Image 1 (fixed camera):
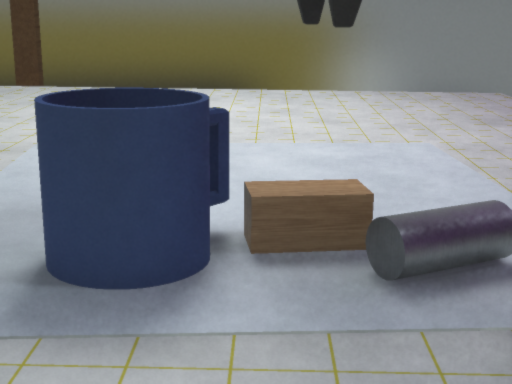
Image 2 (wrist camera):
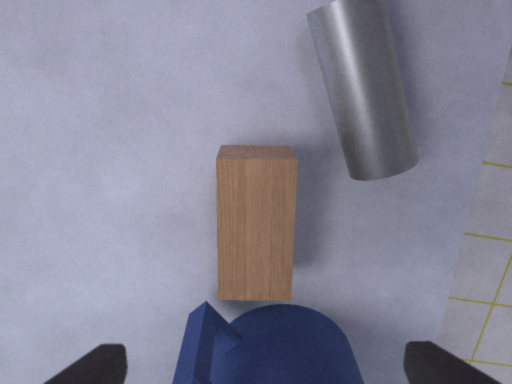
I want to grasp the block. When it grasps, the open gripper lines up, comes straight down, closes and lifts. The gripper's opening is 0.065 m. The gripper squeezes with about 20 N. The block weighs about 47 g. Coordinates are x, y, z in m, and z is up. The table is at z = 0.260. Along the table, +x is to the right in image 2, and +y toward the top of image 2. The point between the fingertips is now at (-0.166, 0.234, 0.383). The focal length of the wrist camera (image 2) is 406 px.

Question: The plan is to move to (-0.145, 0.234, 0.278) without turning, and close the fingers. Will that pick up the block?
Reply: No.

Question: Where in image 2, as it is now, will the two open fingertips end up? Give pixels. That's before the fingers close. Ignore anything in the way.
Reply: (234, 207) and (369, 207)

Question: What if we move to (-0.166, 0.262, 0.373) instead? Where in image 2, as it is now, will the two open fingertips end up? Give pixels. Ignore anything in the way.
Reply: (127, 230) and (401, 228)

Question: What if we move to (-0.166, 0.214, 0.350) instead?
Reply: (161, 341) and (361, 339)

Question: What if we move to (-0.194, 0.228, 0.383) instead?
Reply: (9, 378) and (285, 375)

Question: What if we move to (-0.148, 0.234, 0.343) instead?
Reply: (216, 273) and (413, 272)

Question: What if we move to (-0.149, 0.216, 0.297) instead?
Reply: (223, 260) and (367, 259)

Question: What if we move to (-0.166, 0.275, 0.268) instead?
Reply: (188, 118) and (325, 118)

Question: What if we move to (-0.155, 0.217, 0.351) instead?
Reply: (196, 333) and (398, 331)

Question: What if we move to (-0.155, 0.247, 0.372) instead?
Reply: (180, 282) and (440, 280)
